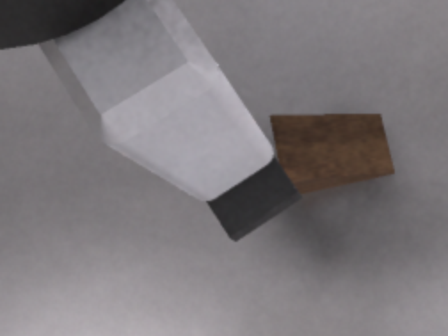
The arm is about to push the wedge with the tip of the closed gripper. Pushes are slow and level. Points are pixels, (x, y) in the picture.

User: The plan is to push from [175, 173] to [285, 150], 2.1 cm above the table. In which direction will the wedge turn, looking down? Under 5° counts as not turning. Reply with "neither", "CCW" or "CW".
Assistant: neither

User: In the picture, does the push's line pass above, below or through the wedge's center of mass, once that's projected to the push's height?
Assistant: Through it

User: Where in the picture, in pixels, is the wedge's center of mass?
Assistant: [322, 152]

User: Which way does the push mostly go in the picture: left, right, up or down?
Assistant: right
